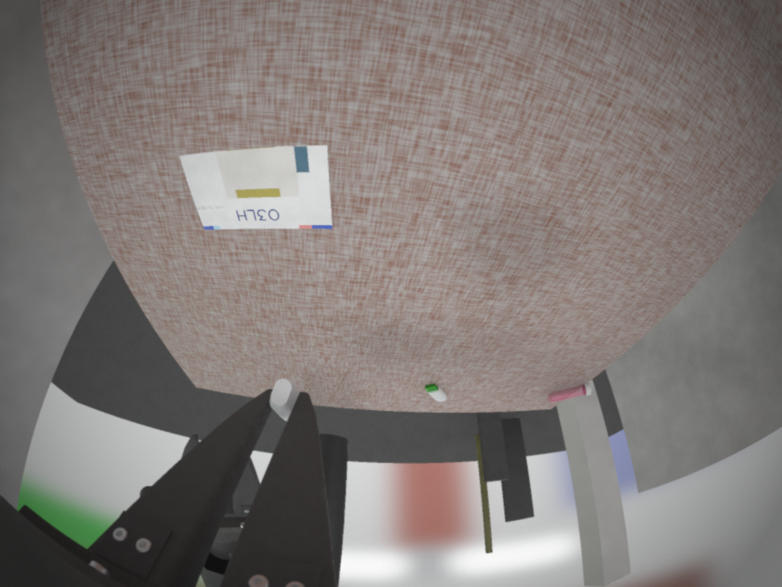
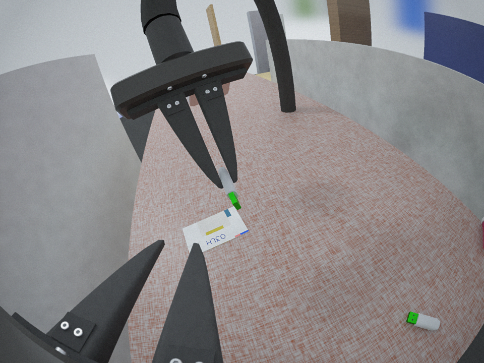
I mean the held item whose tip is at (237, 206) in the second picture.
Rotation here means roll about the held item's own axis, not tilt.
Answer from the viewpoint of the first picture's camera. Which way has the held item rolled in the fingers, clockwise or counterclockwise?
Clockwise
